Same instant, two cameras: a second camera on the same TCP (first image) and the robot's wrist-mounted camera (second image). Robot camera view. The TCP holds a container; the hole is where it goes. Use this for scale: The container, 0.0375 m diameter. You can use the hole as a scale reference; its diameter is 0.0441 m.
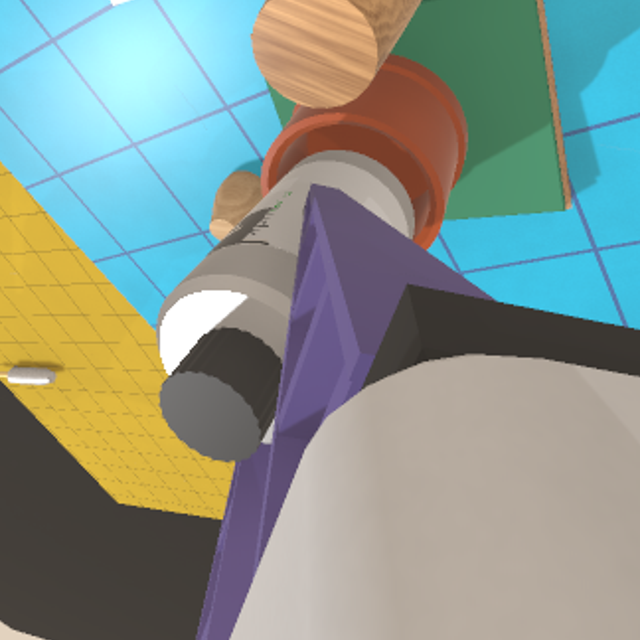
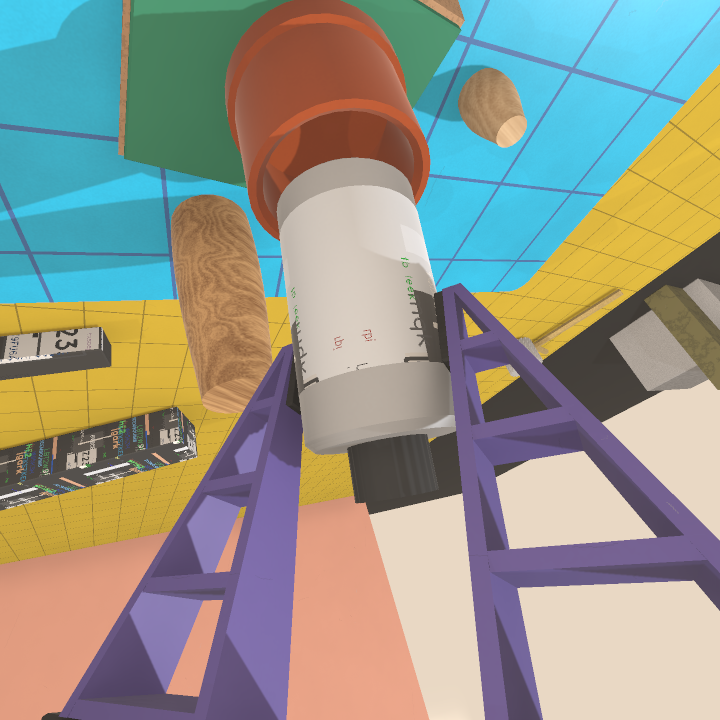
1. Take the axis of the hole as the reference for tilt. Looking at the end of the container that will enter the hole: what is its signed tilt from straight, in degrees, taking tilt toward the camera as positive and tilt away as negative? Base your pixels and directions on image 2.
6°
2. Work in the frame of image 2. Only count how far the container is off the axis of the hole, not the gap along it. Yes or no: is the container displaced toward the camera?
Yes
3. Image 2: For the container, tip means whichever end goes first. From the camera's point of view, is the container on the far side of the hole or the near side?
The near side
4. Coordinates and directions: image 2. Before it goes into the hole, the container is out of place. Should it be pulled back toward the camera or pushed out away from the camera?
Pushed out
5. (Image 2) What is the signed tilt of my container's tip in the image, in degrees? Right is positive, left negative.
5°
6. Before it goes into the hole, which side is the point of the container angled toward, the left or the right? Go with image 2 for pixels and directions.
It's angled toward the right.
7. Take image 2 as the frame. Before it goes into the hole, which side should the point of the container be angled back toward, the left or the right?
It should be angled back toward the left.
